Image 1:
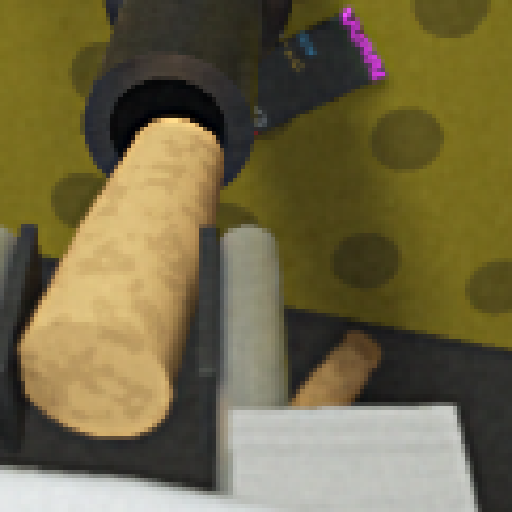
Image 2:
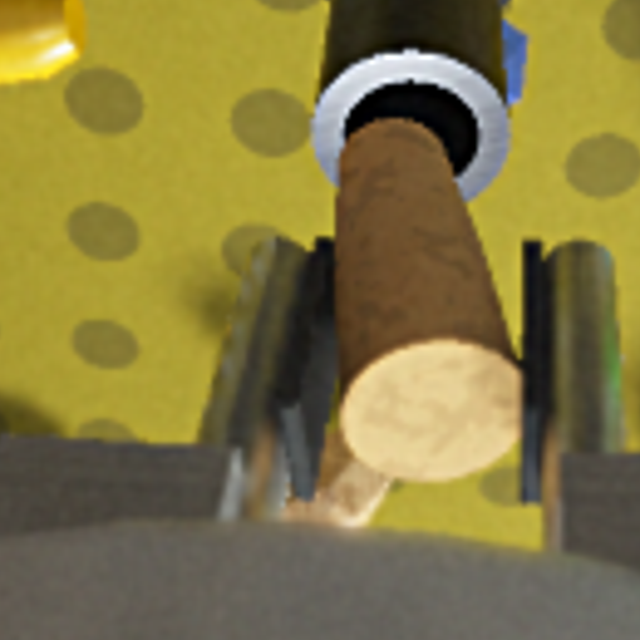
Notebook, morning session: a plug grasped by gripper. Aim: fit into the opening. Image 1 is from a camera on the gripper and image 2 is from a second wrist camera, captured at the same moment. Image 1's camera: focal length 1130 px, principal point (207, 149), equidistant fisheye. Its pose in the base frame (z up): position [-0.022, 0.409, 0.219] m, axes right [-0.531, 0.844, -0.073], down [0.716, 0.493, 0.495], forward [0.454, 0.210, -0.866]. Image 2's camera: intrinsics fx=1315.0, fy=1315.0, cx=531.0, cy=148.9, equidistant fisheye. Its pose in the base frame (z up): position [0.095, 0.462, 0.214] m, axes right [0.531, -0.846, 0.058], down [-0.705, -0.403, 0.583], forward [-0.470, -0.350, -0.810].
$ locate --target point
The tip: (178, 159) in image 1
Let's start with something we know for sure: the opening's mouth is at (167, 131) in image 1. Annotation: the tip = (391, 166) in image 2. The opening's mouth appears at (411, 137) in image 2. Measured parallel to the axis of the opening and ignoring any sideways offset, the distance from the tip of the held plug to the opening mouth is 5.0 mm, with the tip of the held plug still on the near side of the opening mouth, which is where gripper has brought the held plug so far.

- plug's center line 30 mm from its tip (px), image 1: (99, 360)
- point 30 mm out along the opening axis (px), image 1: (130, 303)
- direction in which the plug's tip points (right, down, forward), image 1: [0.20, -0.54, 0.82]
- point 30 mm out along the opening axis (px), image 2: (405, 370)
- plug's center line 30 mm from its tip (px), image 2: (431, 391)
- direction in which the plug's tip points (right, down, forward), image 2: [-0.18, -0.52, 0.84]
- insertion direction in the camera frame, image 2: [-0.06, -0.58, 0.81]
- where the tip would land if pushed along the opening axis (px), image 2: (393, 133)
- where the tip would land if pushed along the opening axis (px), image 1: (183, 135)
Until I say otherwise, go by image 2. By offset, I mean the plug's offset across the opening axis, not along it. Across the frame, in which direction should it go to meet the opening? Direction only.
right
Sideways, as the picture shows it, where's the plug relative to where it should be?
Too far left
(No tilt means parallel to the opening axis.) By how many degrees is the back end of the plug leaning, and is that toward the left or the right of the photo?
7°, toward the right.
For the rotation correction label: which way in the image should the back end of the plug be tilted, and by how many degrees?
Left, 7°
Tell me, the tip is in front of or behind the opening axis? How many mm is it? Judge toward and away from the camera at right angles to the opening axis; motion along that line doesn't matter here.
in front, 0.3 mm
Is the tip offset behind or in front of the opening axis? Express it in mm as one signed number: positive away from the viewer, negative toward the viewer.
-0.3
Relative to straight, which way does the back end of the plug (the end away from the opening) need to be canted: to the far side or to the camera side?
Far side
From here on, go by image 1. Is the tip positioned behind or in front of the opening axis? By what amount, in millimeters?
behind, 0.2 mm
